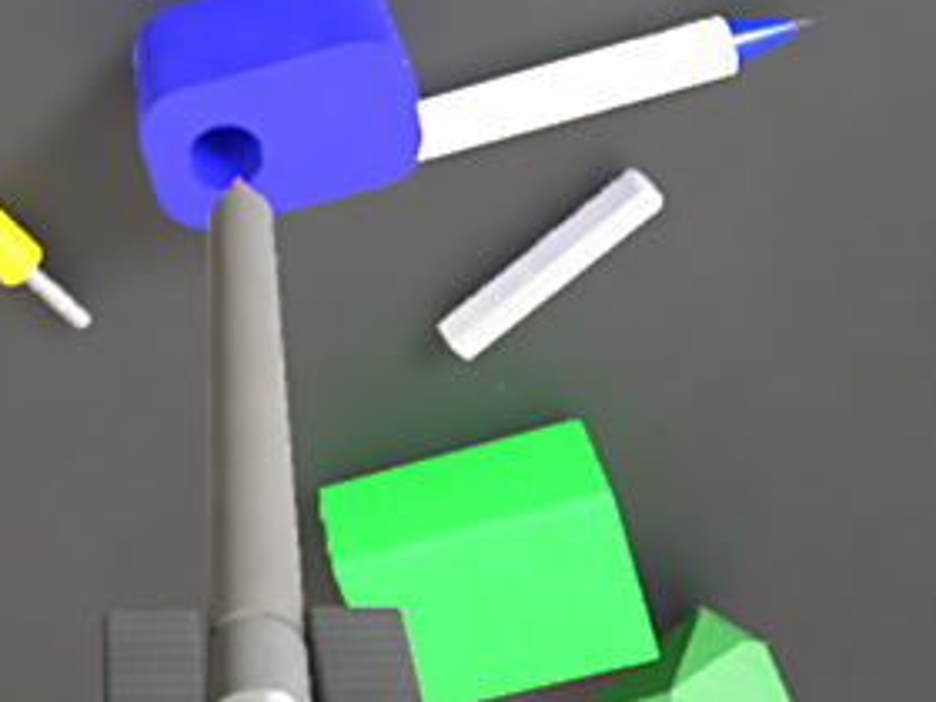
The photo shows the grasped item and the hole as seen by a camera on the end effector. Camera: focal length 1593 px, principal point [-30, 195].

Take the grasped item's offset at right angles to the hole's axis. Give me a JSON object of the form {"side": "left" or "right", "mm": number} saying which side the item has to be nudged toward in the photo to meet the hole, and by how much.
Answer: {"side": "left", "mm": 1}
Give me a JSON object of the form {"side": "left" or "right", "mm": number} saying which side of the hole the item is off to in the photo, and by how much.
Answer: {"side": "right", "mm": 1}
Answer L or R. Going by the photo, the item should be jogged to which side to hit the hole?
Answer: L
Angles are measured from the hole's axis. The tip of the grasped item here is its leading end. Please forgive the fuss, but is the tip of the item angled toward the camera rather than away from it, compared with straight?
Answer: No
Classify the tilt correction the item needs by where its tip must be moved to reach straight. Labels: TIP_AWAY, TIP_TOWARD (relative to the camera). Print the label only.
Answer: TIP_TOWARD
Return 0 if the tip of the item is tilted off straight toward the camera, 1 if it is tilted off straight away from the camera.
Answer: 1
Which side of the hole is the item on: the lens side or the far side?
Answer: the lens side
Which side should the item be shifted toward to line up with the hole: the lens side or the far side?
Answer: the far side
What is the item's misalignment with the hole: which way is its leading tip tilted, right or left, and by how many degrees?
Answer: Right, 3 degrees
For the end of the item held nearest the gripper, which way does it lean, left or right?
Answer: left
